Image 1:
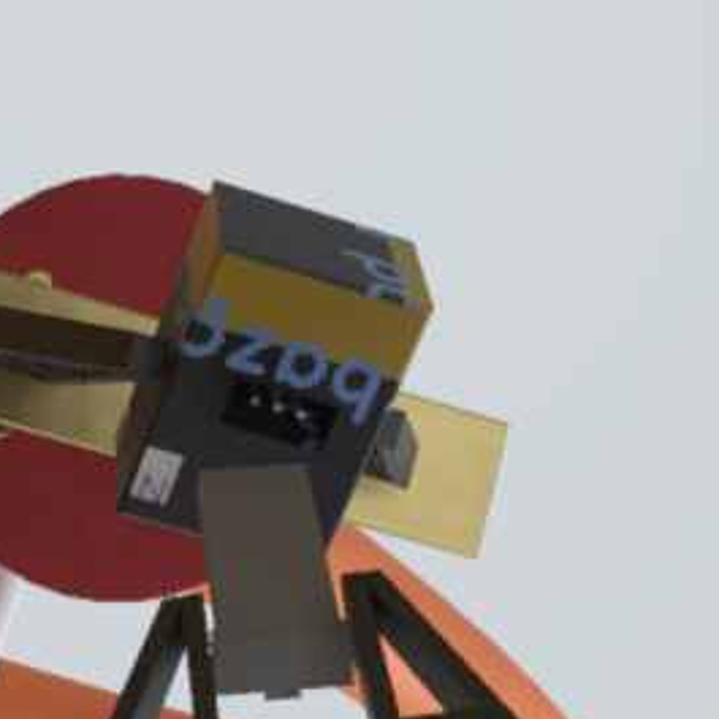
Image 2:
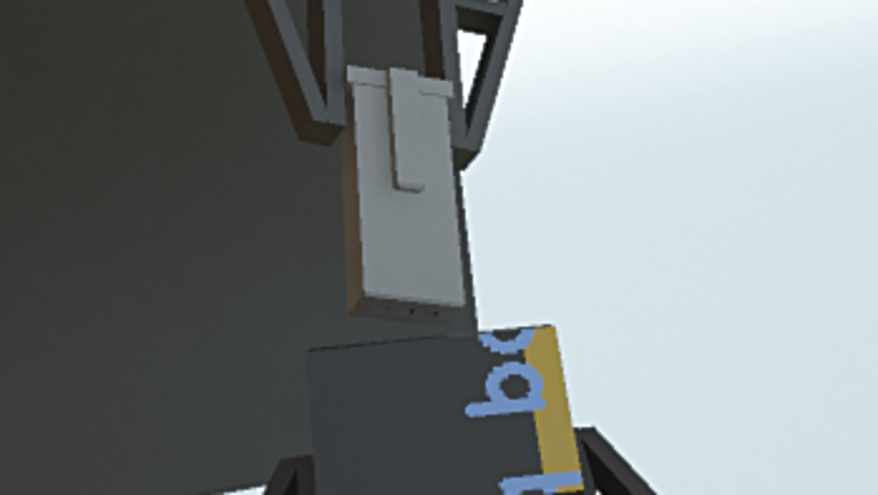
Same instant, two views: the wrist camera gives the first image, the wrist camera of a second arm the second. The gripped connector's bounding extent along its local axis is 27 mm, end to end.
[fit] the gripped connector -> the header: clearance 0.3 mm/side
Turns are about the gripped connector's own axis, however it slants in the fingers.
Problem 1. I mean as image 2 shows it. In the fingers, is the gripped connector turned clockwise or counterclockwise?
counterclockwise
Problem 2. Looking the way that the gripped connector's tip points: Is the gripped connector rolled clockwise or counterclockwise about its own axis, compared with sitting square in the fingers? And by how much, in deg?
4° clockwise
